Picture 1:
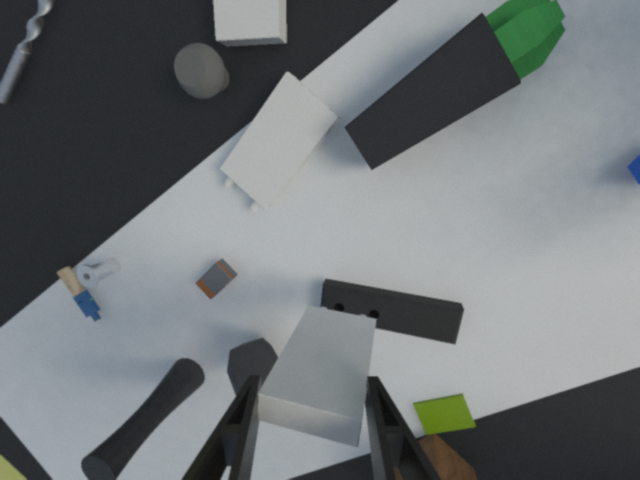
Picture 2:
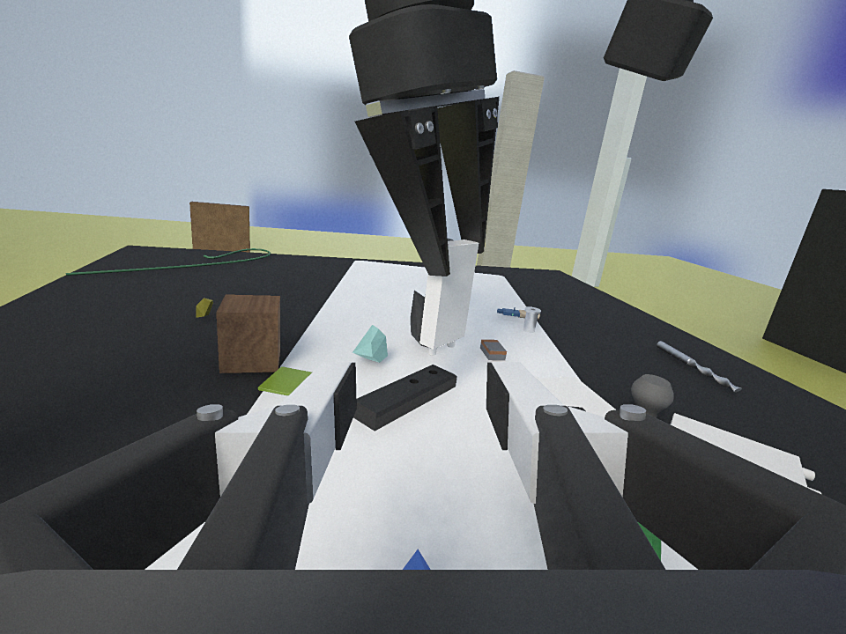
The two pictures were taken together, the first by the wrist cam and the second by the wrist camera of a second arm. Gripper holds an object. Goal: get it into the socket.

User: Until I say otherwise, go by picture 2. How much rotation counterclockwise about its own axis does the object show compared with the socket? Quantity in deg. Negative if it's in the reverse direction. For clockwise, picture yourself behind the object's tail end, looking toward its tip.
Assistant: 0
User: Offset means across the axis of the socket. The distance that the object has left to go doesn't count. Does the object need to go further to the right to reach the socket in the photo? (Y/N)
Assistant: N
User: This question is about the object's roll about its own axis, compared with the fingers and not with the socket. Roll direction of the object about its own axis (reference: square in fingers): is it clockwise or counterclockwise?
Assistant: Clockwise
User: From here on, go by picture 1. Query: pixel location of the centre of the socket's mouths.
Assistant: (356, 311)
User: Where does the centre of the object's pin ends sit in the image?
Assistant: (342, 314)
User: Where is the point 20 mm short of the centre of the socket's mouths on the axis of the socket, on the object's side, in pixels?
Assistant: (351, 328)
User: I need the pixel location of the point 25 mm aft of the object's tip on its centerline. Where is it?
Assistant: (334, 340)
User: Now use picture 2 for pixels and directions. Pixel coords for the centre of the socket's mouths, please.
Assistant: (423, 376)
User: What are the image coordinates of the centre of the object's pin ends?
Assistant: (441, 350)
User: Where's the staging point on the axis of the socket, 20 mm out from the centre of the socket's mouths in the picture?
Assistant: (427, 350)
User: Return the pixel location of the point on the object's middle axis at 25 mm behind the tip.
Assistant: (446, 315)
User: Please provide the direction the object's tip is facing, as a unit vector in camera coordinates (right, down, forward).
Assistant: [-0.11, 0.94, 0.33]
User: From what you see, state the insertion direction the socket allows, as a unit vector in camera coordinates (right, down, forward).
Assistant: [-0.11, 0.94, 0.33]
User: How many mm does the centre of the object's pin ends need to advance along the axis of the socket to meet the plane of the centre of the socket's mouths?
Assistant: 21.3 mm
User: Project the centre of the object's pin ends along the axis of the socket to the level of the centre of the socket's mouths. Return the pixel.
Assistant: (437, 378)
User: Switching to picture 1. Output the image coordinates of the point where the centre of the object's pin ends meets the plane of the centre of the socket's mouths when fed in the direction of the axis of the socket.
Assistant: (348, 297)
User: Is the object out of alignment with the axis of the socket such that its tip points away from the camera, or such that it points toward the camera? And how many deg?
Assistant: 0 deg
